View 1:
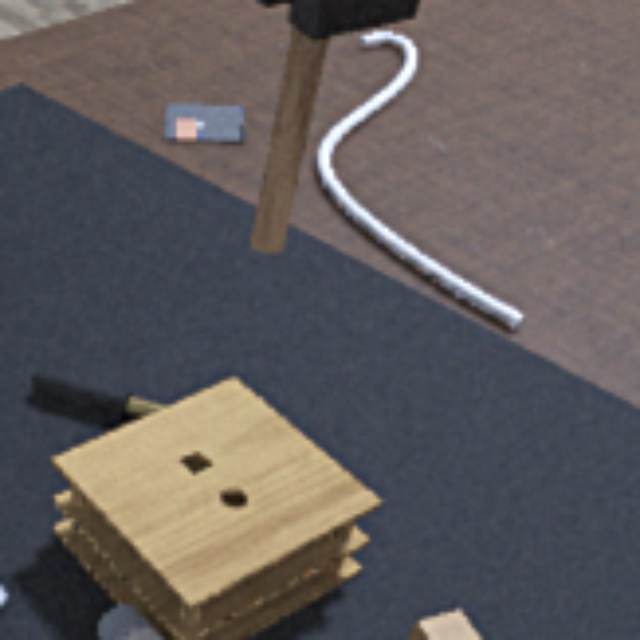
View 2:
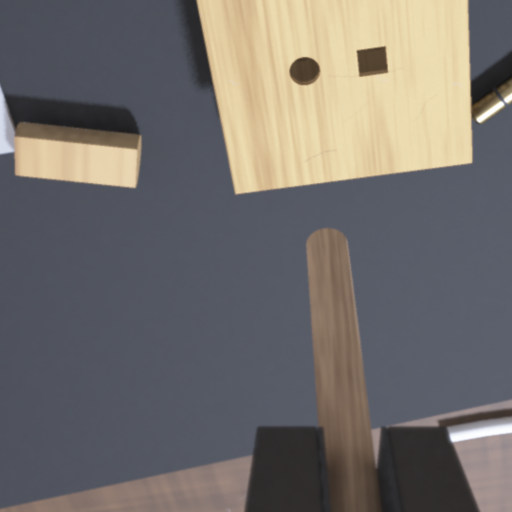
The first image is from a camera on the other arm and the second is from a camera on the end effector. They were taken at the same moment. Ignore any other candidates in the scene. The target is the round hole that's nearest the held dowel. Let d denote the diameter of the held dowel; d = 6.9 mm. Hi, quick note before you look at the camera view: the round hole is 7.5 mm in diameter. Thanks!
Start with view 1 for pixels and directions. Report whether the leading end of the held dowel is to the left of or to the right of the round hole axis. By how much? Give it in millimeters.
1 mm left
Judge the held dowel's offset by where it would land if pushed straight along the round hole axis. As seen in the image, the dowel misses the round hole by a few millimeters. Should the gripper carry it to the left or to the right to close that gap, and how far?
To the right, 1 mm
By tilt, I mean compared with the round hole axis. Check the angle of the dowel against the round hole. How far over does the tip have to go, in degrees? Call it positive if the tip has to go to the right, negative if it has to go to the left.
+2.9°
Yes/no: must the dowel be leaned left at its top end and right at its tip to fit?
yes
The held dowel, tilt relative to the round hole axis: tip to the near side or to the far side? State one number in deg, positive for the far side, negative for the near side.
-1.9
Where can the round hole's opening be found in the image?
(234, 498)
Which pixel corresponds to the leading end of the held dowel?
(267, 244)
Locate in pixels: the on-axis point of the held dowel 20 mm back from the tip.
(286, 150)
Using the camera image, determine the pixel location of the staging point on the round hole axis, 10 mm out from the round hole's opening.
(238, 470)
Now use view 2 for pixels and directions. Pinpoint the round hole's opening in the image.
(304, 71)
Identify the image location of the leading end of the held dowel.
(326, 244)
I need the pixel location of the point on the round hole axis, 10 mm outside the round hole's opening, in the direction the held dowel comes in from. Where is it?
(306, 88)
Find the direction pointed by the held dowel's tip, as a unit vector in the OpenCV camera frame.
[0.00, -0.58, 0.82]
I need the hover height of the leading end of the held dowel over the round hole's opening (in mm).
74
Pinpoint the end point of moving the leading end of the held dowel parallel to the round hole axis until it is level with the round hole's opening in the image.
(306, 65)
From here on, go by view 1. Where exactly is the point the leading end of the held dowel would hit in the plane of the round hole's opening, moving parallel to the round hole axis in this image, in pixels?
(228, 498)
